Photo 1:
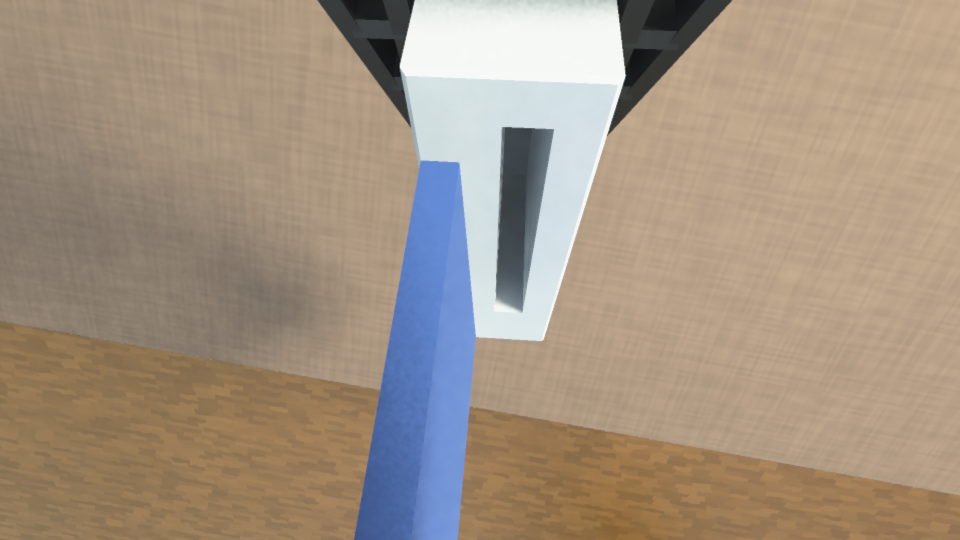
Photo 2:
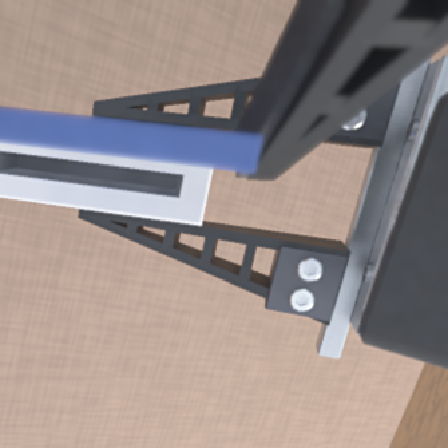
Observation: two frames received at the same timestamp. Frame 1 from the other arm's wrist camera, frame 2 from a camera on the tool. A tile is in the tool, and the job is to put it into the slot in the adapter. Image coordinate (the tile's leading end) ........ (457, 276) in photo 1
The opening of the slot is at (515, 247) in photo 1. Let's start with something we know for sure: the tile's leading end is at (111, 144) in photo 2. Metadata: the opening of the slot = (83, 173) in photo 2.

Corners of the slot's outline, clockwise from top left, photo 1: (501, 126), (554, 129), (522, 312), (494, 311)
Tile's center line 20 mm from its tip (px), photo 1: (440, 430)
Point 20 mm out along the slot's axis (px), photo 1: (510, 372)
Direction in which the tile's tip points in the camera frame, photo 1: [0.08, -0.89, 0.44]
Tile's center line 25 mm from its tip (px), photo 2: (98, 141)
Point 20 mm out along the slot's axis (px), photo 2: (73, 176)
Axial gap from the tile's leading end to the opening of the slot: 9.2 mm
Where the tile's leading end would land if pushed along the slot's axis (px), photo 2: (114, 144)
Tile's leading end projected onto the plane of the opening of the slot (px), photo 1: (463, 220)
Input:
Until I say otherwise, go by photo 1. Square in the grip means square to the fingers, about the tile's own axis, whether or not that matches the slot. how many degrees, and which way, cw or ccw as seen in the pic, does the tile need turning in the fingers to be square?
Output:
4° ccw
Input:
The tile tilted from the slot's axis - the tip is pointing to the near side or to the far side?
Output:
Near side
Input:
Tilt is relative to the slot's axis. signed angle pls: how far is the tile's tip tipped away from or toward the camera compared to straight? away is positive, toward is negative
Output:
-2°
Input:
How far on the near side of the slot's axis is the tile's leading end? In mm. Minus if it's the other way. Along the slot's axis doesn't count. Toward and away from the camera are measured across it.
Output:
6.5
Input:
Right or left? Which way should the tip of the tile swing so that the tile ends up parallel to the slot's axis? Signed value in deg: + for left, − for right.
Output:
1
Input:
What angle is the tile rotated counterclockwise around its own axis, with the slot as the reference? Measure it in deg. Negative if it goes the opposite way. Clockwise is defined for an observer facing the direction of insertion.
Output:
0
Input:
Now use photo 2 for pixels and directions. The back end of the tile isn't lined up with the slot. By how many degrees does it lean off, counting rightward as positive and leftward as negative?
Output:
-2°
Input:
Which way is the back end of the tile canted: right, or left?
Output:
It's canted left.
